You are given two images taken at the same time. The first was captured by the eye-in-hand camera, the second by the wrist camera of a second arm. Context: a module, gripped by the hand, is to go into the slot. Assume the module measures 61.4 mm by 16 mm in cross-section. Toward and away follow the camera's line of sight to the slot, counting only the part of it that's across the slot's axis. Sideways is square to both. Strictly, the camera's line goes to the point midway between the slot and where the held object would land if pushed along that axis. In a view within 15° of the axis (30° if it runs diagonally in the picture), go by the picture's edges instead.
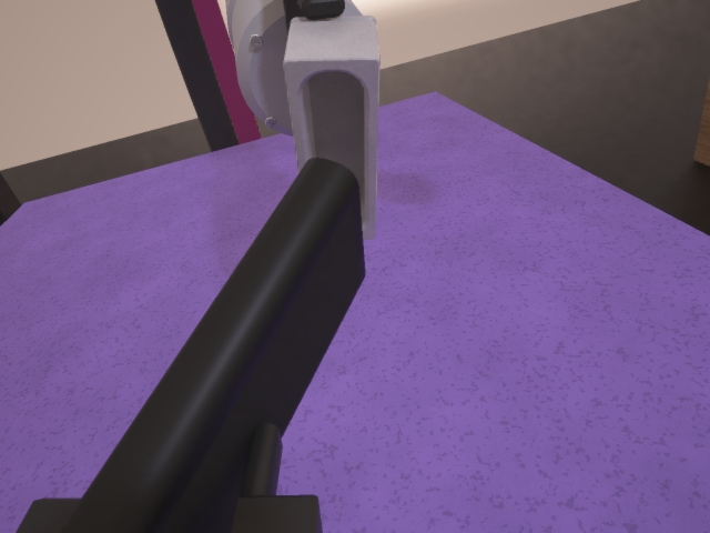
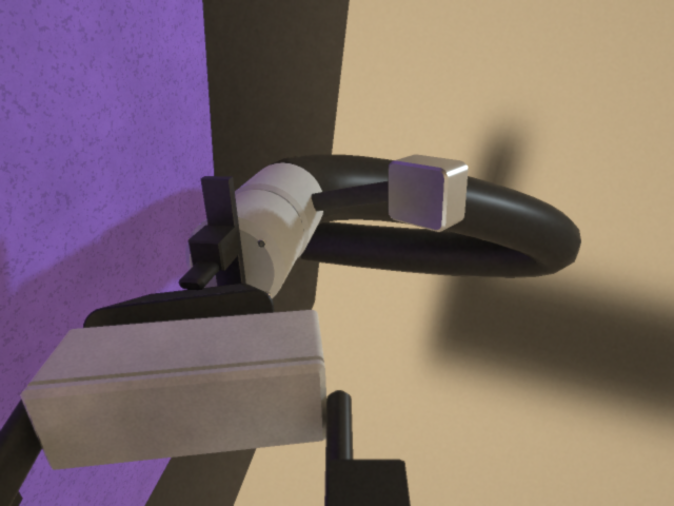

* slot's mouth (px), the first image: (337, 166)
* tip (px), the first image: (340, 226)
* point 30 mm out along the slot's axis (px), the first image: (335, 235)
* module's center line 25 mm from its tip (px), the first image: (302, 292)
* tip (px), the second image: (183, 321)
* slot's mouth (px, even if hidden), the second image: (202, 354)
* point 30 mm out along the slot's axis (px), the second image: (215, 303)
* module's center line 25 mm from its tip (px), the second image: (189, 314)
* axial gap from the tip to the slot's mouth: 18.1 mm
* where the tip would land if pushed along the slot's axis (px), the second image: (171, 355)
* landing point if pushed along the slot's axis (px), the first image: (341, 187)
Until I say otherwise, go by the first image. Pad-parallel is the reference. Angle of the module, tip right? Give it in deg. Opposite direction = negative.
26
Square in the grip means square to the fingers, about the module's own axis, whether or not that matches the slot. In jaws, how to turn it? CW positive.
+2°
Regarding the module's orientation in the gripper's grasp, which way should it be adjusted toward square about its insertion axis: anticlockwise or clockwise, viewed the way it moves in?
Clockwise
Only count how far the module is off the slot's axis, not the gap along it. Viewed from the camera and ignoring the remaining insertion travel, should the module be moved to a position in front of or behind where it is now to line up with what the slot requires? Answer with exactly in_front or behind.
in_front
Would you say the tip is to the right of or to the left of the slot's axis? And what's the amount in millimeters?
right, 1.4 mm
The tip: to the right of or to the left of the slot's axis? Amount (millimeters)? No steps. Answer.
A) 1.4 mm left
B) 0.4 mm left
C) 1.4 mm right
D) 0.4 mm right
C
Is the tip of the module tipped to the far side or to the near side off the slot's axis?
near side
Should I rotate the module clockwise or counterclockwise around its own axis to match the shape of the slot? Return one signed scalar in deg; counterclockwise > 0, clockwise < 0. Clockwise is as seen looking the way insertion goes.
0
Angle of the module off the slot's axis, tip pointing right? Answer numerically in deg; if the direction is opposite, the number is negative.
25
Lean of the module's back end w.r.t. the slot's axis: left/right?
left
